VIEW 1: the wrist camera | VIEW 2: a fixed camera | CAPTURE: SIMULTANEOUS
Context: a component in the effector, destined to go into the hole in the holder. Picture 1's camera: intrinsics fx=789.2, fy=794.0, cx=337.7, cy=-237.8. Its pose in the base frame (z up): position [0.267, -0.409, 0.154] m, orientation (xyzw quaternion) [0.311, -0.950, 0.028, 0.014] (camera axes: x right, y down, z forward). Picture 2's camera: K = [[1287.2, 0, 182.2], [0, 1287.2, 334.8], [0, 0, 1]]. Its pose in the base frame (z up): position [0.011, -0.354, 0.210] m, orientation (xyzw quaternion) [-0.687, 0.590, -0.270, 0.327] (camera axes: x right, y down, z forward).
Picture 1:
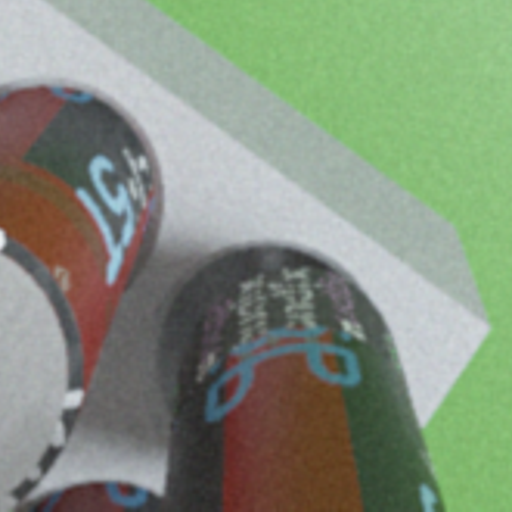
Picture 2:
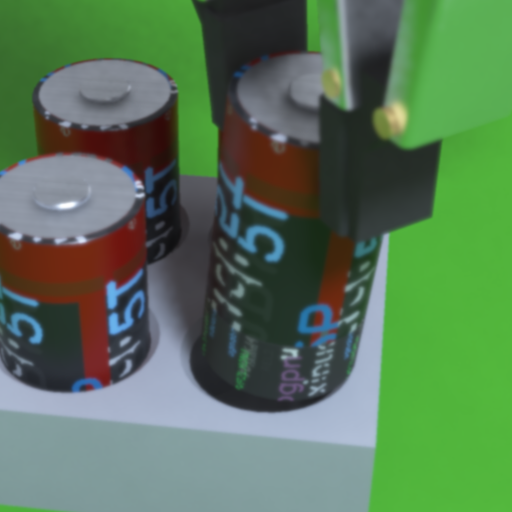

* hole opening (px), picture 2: (266, 353)
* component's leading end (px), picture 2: (278, 346)

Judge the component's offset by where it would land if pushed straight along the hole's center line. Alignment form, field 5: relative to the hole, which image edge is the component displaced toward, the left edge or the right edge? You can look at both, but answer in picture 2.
Right edge

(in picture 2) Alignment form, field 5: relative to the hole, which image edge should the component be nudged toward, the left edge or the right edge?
Left edge
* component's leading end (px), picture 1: (289, 384)
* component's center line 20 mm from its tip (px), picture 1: (299, 495)
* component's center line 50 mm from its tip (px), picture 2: (311, 147)
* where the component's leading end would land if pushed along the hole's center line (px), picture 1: (290, 361)
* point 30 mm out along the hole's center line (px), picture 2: (271, 239)
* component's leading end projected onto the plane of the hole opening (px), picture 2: (277, 362)

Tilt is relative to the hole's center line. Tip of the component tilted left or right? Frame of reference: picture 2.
Left

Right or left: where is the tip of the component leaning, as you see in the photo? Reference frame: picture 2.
left
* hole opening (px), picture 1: (264, 365)

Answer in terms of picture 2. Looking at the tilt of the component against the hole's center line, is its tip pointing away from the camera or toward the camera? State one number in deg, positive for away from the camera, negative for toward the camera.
2.0

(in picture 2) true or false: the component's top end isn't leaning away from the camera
true

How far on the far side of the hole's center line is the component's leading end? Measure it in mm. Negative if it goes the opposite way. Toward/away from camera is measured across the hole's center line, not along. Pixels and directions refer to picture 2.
-3.1

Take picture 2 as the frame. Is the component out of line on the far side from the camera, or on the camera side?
On the camera side, 3.1 mm.

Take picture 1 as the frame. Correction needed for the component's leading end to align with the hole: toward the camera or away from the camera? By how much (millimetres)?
away, 0.6 mm
